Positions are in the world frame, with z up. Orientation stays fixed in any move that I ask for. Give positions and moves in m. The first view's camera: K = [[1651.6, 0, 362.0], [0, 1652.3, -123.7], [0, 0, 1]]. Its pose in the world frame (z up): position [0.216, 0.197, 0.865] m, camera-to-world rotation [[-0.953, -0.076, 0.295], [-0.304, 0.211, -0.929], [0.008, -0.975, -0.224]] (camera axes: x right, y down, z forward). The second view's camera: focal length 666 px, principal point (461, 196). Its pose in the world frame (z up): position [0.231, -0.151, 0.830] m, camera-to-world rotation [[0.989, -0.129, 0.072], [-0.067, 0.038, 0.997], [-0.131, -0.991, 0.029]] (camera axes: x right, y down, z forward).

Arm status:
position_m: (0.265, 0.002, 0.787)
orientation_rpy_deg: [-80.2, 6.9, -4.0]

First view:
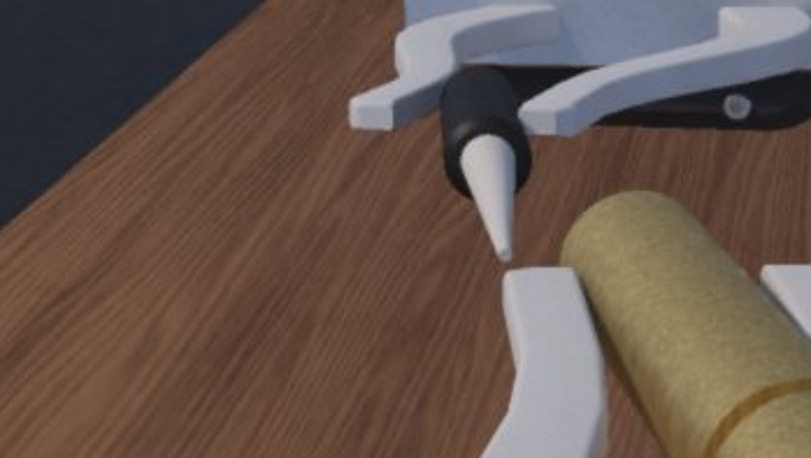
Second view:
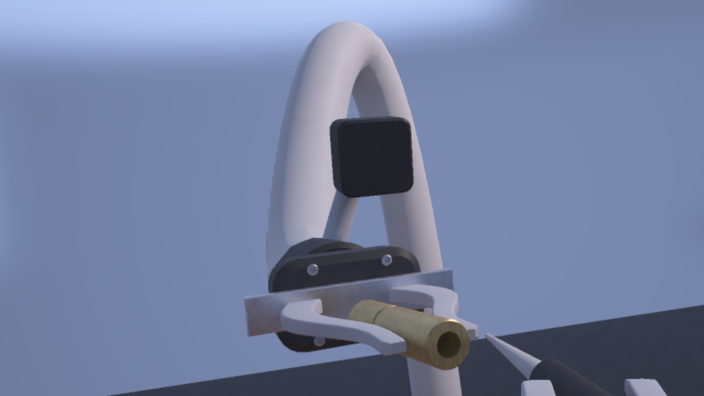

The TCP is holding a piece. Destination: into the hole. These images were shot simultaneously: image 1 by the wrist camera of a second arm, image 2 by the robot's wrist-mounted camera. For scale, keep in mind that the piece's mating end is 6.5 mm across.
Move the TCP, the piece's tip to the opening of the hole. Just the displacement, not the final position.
(-0.012, -0.004, -0.001)
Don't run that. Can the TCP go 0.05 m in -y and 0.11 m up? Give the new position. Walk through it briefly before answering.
Now at (0.265, 0.002, 0.787)
Move by (0.000, -0.050, 0.110)
x: 0.265 + 0.000 = 0.265
y: 0.002 - 0.050 = -0.048
z: 0.787 + 0.110 = 0.897
Answer: (0.265, -0.048, 0.897)
